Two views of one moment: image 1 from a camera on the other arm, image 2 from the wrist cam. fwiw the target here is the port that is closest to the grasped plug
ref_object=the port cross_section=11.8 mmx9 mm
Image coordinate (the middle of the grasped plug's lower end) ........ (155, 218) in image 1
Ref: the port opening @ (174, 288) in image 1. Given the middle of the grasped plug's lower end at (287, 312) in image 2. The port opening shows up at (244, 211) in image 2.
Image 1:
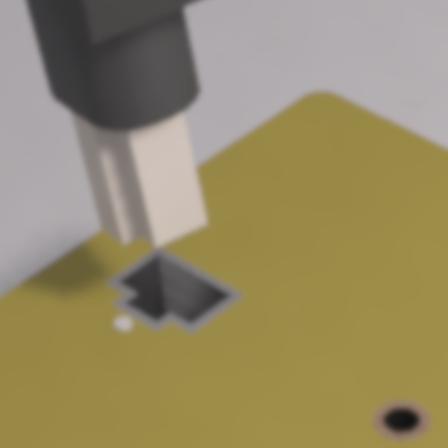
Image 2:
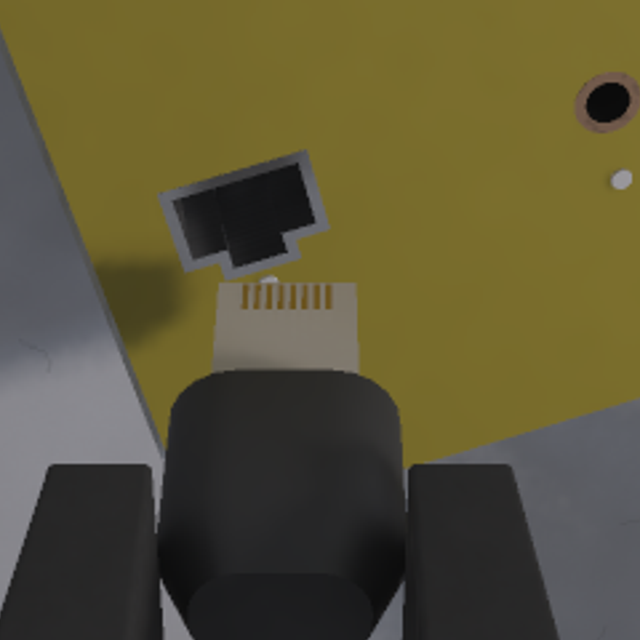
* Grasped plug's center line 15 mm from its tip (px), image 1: (125, 94)
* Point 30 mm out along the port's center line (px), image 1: (151, 66)
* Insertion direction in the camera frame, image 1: [-0.02, 0.66, 0.75]
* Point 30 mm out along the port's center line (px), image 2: (296, 417)
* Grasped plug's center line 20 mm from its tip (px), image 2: (283, 471)
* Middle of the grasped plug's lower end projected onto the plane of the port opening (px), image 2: (266, 233)
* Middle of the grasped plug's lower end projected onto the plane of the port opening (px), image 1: (165, 306)

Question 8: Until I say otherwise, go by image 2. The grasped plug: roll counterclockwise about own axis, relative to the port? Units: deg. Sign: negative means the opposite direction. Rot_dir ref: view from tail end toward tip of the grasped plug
-14

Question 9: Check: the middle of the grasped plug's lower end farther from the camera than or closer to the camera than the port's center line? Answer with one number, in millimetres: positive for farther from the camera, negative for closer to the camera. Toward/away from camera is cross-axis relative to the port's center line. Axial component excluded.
3

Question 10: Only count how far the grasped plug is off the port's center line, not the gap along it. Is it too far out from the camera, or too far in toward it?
Too far out from the camera, 3 mm.

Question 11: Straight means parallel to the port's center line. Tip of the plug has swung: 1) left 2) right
2

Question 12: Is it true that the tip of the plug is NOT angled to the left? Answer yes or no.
yes

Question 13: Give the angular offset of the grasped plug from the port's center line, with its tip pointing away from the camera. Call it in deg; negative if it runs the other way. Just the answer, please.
0
